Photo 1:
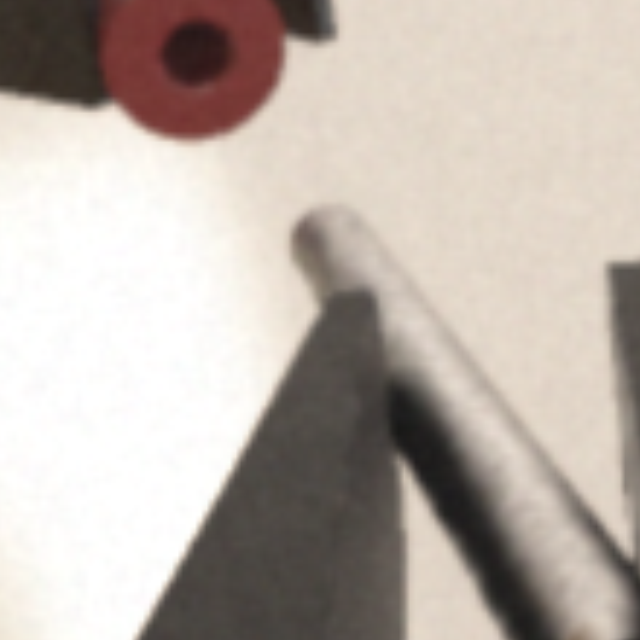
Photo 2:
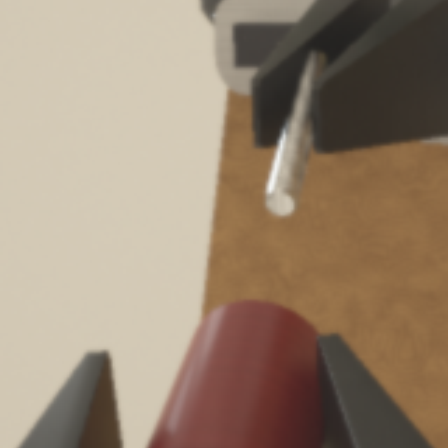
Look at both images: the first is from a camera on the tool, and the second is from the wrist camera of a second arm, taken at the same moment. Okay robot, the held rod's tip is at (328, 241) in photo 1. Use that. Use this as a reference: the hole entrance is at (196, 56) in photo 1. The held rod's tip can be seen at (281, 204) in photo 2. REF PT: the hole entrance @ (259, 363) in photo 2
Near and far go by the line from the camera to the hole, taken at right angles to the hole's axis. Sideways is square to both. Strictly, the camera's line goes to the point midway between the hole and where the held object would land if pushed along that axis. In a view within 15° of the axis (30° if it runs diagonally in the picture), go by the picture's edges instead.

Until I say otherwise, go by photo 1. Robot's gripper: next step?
Tilt the held rod's tail end 9° to the far side, pivoting on its leading end. Shift the held rod 0.003 m left. Then push it straight in.
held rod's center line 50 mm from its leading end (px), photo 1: (538, 556)
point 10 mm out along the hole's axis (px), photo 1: (212, 91)
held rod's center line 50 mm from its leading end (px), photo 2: (310, 81)
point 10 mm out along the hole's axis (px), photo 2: (271, 318)
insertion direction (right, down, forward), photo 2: [-0.22, 0.33, -0.92]
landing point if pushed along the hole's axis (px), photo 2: (233, 357)
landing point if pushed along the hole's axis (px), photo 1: (228, 43)
